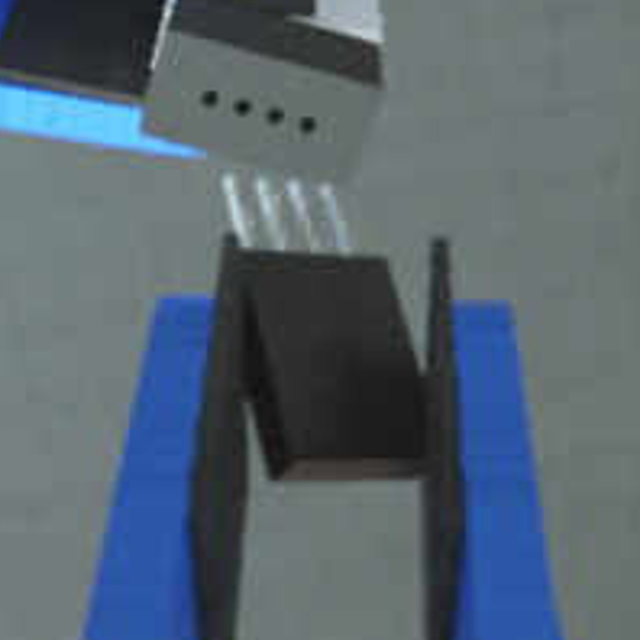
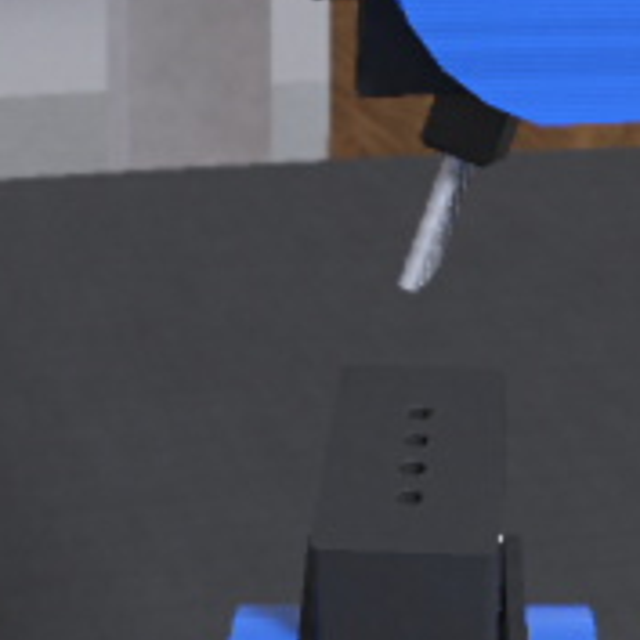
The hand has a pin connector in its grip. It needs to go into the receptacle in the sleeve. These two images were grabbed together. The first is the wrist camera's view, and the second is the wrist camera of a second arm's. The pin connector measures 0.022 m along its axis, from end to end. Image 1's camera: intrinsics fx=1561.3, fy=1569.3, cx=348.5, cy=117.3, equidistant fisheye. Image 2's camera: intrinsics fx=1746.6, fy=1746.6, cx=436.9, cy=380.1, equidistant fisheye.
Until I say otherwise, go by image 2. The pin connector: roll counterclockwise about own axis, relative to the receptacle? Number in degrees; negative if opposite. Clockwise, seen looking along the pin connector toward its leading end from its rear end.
-7

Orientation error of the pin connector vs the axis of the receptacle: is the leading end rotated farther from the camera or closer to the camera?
closer

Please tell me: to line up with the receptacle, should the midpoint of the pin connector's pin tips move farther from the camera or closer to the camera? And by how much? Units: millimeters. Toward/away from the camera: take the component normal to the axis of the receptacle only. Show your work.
Image 2: leading end at [417, 279], receptacle at [414, 452]
Image 1: leading end at [280, 183], receptacle at [259, 112]
Let g be the gap along the axis, d the offset away from image 2's camera, and s the offset to the right in image 2
s ≈ 0.2 mm
In image 2 it looks 8.6 mm out along the axis: 0.82 g + 0.57 d = 8.6
In image 1 it looks 2.0 mm across the axis (right is positive): 0.99 d - 0.11 s = 2.0
Solving: g = 9.1 mm, d = 2.0 mm
Answer: closer, 2.0 mm

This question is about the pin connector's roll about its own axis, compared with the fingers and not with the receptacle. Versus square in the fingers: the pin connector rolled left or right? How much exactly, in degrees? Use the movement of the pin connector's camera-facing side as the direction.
left, 27°

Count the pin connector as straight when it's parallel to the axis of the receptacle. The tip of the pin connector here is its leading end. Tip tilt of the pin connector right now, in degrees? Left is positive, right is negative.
+20°

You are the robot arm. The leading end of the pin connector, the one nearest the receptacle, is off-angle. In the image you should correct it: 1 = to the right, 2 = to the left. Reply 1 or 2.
1

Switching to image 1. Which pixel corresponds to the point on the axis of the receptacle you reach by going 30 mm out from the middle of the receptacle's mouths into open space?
[236, 358]

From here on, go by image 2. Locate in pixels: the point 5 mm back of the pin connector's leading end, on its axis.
[451, 185]

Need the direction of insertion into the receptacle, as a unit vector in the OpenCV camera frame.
[0.00, 0.84, 0.54]

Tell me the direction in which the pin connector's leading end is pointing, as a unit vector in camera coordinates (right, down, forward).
[-0.34, 0.92, 0.19]

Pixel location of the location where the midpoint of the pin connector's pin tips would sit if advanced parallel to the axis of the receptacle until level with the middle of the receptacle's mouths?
[418, 430]

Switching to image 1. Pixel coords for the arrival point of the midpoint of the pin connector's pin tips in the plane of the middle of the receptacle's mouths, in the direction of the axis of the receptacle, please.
[285, 120]
